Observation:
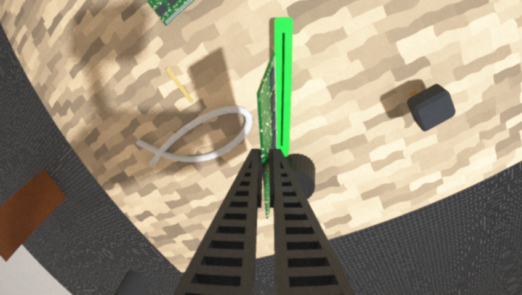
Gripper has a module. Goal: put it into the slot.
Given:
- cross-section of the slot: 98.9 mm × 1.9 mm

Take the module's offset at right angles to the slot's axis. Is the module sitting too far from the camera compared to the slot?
Yes

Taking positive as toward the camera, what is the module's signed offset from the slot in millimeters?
-1.7 mm

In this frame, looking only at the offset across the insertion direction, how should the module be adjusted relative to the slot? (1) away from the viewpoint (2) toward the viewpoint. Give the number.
2

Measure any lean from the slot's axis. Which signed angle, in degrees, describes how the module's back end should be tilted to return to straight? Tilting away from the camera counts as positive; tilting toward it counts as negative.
-16°

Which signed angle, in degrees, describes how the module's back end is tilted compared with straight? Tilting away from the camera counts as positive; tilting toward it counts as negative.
+16°

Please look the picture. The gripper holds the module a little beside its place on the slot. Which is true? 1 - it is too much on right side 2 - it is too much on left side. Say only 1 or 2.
1
